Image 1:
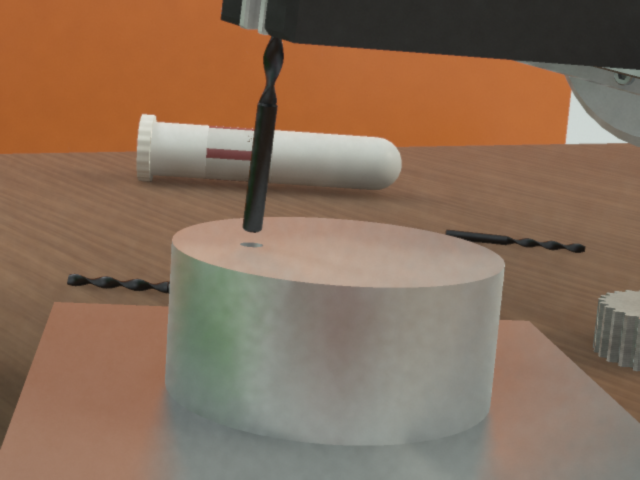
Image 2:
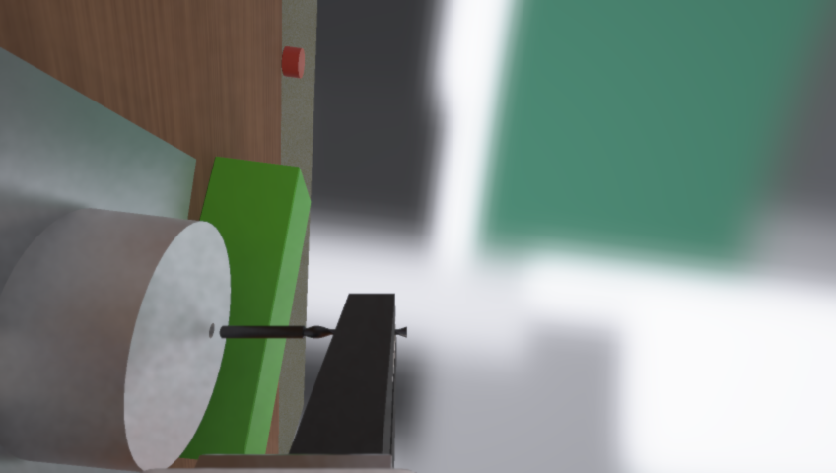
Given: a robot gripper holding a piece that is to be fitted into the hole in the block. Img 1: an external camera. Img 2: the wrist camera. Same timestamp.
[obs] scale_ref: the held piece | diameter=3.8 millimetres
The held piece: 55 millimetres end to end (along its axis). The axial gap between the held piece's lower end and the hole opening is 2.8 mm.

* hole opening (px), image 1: (251, 244)
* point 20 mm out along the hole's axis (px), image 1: (258, 139)

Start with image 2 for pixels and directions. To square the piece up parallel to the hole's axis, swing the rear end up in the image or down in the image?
down

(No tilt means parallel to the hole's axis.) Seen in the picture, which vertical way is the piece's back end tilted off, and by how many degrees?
Up, 6°
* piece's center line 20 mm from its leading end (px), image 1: (264, 127)
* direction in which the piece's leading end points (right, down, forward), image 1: [-0.13, 0.95, 0.30]
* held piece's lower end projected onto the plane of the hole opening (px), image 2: (211, 331)
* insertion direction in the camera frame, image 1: [-0.07, 0.98, 0.19]
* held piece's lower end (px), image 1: (251, 230)
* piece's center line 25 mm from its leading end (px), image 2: (306, 332)
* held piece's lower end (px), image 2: (221, 332)
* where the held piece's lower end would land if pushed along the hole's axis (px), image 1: (251, 244)
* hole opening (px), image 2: (211, 330)

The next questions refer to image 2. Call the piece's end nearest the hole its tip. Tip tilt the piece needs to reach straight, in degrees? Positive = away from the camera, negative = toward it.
-4°

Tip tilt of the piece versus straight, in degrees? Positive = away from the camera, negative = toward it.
+4°

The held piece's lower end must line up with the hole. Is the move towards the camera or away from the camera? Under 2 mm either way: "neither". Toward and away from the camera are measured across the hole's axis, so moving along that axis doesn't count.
neither
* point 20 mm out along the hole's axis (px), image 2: (280, 338)
